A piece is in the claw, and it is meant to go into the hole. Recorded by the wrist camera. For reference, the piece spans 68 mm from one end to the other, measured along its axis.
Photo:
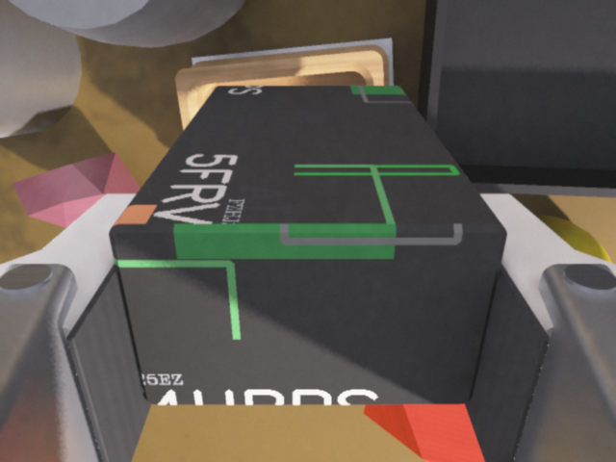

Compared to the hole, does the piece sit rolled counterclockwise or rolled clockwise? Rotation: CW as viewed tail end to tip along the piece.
Clockwise
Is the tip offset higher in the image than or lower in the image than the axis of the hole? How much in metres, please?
Higher, 0.0017 m
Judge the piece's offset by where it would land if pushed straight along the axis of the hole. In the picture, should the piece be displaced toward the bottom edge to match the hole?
Yes
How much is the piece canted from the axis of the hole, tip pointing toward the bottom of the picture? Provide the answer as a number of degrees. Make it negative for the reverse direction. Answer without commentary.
-10
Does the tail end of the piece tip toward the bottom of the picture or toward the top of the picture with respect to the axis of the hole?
Down
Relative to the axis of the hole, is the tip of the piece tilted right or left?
Left
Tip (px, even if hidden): [308, 141]
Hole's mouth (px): [282, 136]
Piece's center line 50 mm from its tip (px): [308, 249]
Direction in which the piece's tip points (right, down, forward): [0.00, -0.47, 0.88]
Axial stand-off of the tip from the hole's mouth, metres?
Can't tell exactly from nearly end-on: about 0.0080 to 0.0230 m. A side view would settle it.
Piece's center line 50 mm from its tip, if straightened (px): [266, 194]
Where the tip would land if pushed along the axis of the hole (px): [316, 131]
